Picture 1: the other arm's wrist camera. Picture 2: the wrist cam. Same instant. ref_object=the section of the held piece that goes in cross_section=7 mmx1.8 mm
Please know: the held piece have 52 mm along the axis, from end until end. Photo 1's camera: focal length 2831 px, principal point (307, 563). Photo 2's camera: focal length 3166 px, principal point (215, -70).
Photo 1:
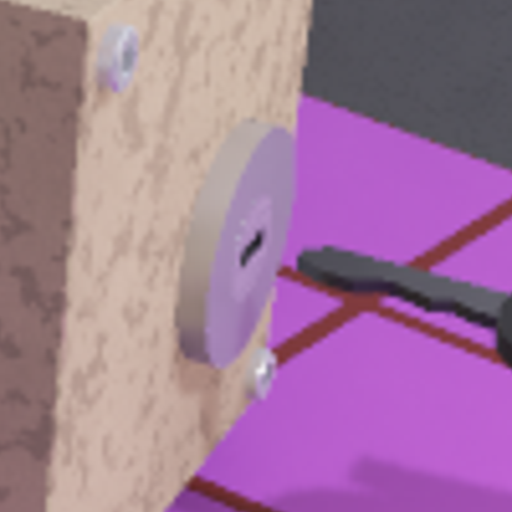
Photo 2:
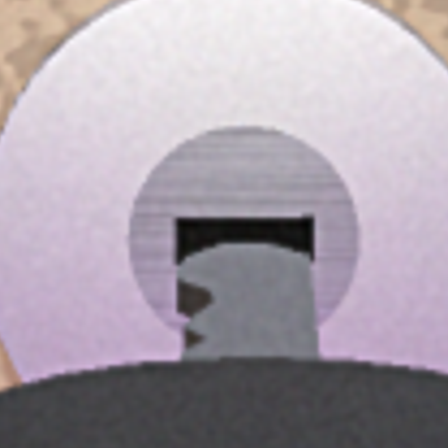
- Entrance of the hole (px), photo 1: (252, 247)
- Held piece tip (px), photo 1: (300, 258)
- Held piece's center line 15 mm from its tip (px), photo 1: (419, 290)
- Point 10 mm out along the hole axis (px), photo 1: (330, 269)
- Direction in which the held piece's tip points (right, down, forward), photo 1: [-0.94, -0.27, 0.22]
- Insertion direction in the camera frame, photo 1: [-0.94, -0.27, 0.22]
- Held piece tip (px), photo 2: (243, 260)
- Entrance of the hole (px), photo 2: (243, 240)
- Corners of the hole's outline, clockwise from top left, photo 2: (173, 217), (313, 216), (313, 262), (174, 264)
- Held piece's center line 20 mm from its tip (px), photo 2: (245, 358)
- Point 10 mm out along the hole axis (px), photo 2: (244, 283)
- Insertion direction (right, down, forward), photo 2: [0.01, -0.13, 0.99]
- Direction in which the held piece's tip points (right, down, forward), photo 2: [0.01, -0.13, 0.99]
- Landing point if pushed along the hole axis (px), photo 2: (243, 234)
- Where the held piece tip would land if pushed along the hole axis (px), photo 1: (252, 245)
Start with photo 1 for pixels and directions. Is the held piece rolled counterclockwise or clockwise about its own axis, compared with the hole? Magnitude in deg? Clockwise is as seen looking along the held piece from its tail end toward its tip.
0 degrees
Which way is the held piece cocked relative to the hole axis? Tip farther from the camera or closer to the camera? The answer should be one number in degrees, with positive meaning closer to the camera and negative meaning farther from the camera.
0
